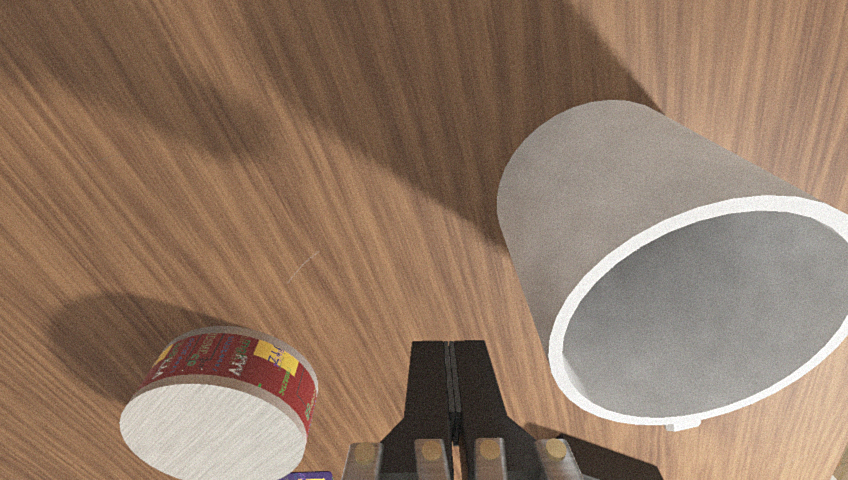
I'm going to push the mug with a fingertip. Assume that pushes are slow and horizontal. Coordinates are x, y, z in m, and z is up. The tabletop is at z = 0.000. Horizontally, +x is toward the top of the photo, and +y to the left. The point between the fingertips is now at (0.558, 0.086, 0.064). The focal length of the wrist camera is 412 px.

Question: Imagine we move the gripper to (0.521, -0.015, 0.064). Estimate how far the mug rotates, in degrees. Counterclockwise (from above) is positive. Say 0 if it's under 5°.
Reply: 18

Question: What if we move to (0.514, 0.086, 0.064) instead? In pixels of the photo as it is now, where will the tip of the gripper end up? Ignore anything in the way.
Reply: (444, 439)

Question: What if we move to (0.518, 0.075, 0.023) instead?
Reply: (463, 347)
